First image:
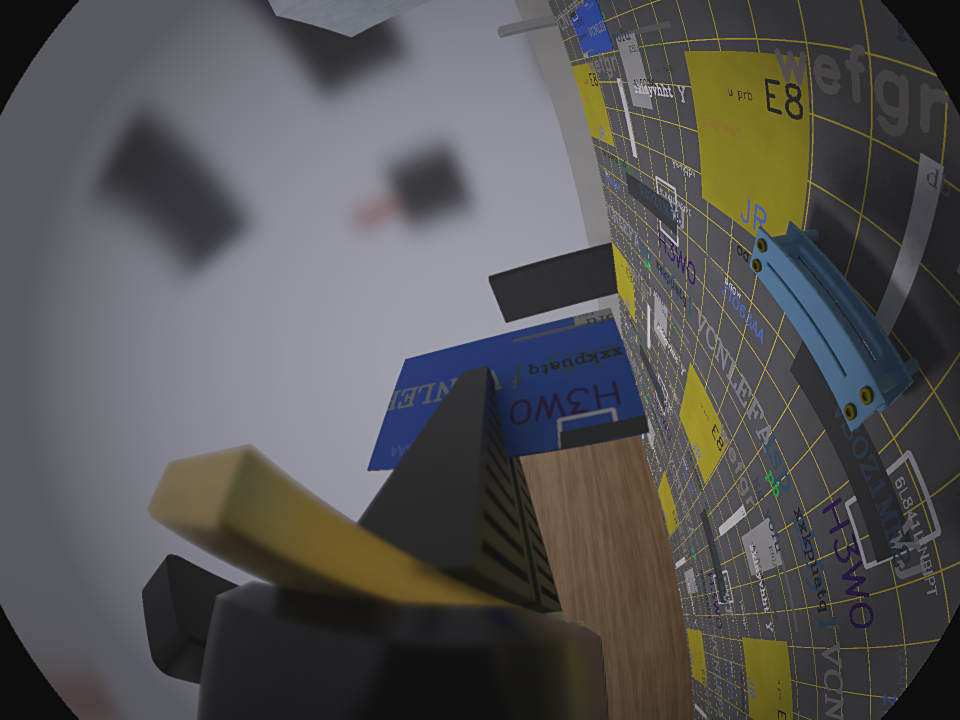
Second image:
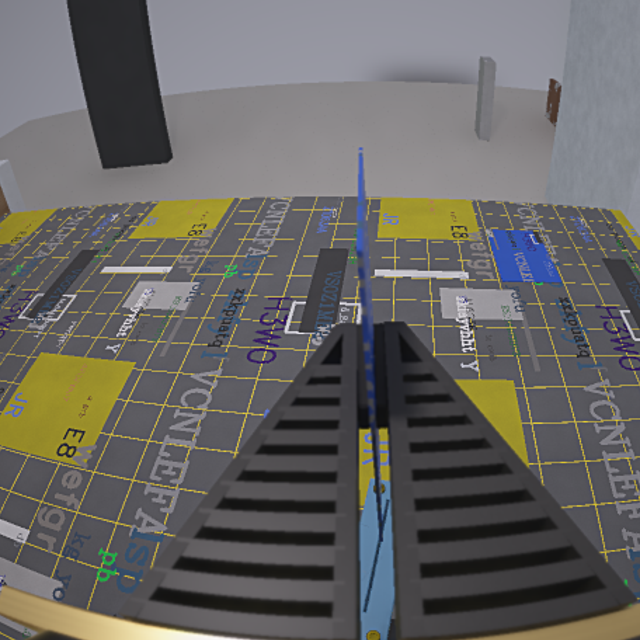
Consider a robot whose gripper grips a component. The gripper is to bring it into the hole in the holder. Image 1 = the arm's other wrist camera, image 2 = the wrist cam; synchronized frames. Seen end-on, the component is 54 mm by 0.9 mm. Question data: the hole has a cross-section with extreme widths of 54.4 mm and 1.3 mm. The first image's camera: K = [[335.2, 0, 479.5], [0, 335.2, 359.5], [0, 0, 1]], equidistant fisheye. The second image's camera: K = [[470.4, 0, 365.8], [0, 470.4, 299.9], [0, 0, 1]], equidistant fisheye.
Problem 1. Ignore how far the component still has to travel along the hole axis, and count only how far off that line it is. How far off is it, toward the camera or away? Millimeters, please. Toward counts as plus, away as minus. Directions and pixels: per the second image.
-2.4 mm
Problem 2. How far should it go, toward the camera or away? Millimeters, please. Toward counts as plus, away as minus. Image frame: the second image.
+2.4 mm
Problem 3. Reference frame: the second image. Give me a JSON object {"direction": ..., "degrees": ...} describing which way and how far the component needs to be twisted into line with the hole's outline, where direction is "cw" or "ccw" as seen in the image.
{"direction": "cw", "degrees": 12}
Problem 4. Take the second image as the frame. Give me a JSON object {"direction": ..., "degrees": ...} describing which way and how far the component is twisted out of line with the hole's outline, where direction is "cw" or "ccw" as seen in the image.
{"direction": "ccw", "degrees": 12}
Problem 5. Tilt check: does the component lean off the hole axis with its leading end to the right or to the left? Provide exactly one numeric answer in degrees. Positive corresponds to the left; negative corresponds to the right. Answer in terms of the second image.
-2
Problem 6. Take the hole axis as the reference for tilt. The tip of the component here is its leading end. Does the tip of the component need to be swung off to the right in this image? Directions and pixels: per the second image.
No.
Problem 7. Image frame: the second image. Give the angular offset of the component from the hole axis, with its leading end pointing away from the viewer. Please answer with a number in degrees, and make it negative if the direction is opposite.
-5
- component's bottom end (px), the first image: (628, 358)
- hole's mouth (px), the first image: (805, 313)
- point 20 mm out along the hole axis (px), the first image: (767, 325)
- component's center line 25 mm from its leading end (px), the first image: (549, 376)
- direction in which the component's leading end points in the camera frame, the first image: [0.92, -0.22, -0.32]
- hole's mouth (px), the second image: (377, 553)
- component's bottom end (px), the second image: (378, 463)
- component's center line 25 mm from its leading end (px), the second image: (375, 407)
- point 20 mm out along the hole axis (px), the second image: (377, 535)
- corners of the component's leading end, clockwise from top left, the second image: (375, 402), (378, 402), (382, 537), (379, 537)
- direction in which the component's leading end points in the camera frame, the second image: [0.06, 0.83, 0.56]
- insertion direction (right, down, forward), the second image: [0.02, 0.78, 0.63]
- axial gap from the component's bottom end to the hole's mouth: 72.2 mm
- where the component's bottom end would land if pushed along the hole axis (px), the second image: (378, 548)
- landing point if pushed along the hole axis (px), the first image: (802, 307)
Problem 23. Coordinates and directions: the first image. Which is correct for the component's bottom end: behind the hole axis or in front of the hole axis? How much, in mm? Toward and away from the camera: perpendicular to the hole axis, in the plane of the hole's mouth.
1.2 mm behind
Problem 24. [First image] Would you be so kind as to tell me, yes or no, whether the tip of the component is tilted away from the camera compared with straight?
No
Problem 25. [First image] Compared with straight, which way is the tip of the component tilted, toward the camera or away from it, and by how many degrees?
Toward the camera, 5°
